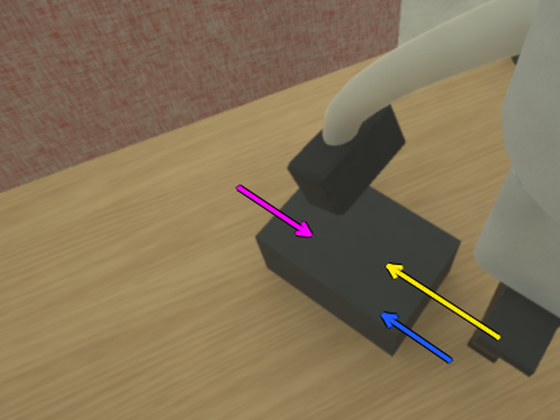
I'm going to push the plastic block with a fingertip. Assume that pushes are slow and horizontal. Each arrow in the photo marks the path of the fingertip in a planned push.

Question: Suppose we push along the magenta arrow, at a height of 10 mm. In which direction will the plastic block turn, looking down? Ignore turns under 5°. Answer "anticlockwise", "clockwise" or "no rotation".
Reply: no rotation
